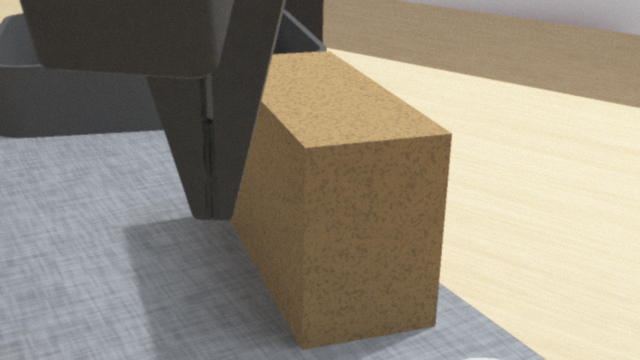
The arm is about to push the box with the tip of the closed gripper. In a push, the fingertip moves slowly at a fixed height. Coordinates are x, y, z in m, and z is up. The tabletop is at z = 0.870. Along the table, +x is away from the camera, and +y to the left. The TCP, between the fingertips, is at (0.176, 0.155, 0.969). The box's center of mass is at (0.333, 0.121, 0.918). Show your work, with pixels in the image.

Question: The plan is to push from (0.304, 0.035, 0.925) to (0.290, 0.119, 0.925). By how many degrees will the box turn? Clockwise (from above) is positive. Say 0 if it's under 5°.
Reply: Center of mass: (318, 179)
Path: (494, 193) to (321, 201)
Looking along the push, its line passes 0.042 m left of the center of mass.
Pushing on the left turns it clockwise.
Answer: 36
